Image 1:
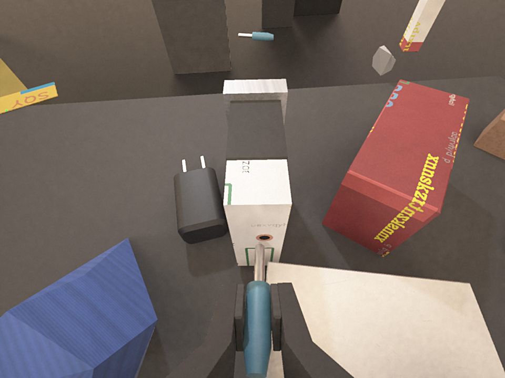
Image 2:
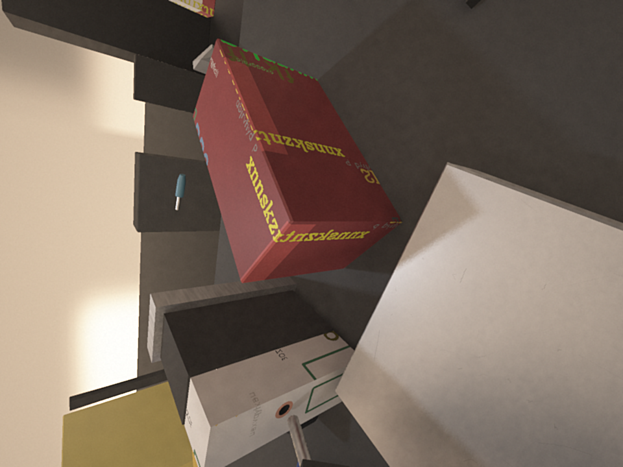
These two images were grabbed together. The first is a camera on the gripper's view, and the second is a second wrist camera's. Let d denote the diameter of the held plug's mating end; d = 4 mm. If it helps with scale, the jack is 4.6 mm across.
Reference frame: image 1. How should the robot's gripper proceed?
Tilt the held plug's rear end 2 deg right and 16 deg away from the camera, pivoting on its tip. Move the held plug 0.002 m right and 0.002 m toward the camera. Then guide it straight in.
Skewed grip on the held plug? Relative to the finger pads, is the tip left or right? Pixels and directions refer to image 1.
Right
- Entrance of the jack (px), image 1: (264,237)
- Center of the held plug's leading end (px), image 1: (259,245)
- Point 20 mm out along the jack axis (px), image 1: (266,288)
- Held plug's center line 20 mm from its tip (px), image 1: (258,292)
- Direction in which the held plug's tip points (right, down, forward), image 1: [0.05, -0.63, 0.78]
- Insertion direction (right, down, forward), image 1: [0.00, -0.82, 0.57]
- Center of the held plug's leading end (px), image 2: (292,417)
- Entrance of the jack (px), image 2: (284,409)
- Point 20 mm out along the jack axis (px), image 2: (319,463)
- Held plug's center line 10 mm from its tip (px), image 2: (301,447)
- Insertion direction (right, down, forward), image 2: [-0.59, -0.38, 0.71]
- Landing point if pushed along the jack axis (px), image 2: (287,411)
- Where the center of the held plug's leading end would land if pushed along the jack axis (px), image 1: (259,239)
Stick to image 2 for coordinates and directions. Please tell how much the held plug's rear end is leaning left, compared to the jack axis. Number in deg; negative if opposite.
15
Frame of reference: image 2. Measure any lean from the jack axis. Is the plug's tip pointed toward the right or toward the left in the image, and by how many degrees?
Toward the right, 15°
